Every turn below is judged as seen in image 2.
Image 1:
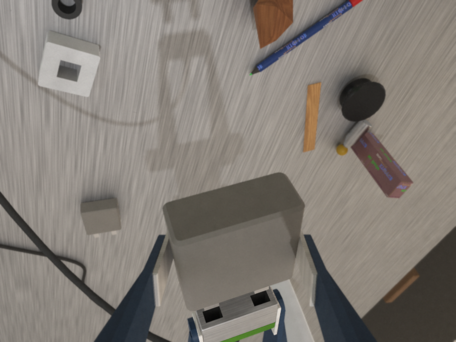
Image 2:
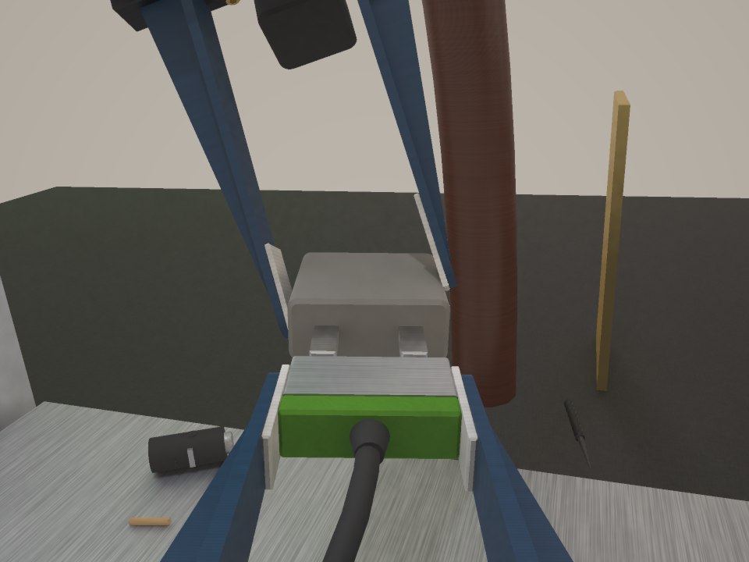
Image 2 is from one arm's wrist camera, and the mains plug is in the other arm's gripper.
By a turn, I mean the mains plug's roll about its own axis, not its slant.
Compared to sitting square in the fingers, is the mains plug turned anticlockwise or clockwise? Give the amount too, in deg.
clockwise, 20°
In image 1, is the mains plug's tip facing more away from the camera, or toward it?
away
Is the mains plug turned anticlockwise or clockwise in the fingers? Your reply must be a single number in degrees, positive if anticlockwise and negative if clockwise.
-20
